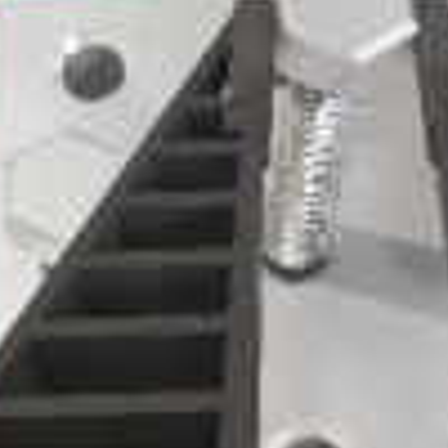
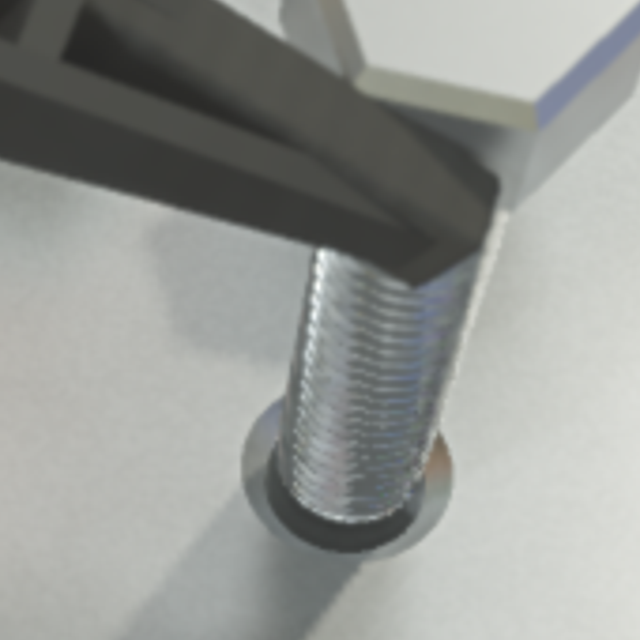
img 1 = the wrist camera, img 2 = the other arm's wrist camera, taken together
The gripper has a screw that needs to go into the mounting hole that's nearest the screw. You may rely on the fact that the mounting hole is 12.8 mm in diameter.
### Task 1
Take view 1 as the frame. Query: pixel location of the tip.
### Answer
[294, 238]
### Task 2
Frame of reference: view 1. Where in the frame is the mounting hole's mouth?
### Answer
[294, 243]
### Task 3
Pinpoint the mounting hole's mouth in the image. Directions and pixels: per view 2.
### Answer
[347, 470]
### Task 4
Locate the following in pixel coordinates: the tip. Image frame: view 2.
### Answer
[349, 455]
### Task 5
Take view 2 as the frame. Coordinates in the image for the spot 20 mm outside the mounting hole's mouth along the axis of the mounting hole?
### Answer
[373, 334]
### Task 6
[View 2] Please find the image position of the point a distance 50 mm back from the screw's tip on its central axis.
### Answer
[428, 155]
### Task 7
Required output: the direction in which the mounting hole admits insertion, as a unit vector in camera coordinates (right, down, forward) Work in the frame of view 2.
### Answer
[0.01, 0.47, 0.88]
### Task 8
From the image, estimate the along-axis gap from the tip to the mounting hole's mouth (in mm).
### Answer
2.4 mm
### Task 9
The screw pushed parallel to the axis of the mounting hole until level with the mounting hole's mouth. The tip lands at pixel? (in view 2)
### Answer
[346, 470]
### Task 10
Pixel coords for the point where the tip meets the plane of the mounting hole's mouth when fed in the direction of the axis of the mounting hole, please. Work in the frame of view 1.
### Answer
[294, 243]
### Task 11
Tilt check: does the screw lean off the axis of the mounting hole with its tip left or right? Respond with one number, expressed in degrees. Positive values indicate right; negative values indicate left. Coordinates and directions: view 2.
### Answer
-2
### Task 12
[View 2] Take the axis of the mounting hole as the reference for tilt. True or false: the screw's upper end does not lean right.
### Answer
false
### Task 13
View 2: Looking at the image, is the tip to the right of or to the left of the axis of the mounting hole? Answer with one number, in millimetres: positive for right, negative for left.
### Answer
0.0
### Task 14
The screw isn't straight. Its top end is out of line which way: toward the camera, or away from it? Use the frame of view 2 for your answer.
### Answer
toward
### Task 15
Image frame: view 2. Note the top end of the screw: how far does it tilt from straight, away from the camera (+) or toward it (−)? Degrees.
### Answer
-8°
